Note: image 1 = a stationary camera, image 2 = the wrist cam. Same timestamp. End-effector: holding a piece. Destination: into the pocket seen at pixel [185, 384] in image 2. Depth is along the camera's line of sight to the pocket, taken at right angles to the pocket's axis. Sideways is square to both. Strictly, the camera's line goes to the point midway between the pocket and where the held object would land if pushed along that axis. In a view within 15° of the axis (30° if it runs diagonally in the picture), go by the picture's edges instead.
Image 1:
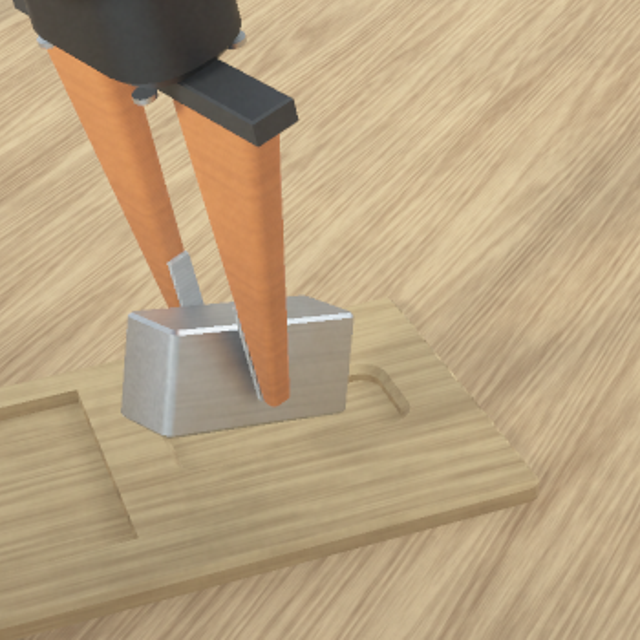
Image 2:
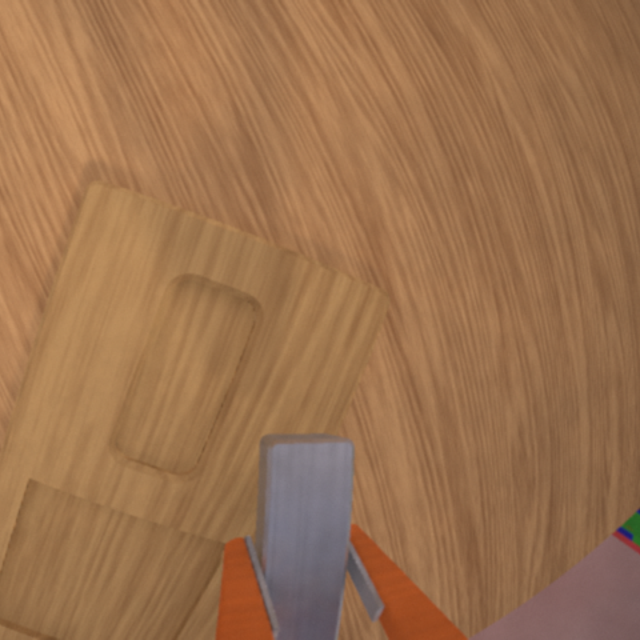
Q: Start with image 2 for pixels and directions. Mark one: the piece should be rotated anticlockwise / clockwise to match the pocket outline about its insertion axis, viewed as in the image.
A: clockwise

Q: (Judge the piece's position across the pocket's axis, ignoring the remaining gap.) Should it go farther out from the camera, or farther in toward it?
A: Farther in toward the camera, 41.8 mm.

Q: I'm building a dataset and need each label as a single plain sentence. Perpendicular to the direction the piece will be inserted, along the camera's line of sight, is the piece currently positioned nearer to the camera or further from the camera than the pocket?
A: It is positioned further from the camera.

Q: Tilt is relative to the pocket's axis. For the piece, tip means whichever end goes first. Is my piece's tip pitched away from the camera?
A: Yes.

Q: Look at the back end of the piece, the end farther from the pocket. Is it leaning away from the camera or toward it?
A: Toward it

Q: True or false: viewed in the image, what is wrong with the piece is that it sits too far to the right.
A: True

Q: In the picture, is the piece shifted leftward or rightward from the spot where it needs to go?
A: It's shifted rightward.

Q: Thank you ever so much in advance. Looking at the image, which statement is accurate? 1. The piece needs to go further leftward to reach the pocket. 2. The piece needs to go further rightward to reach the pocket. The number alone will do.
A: 1
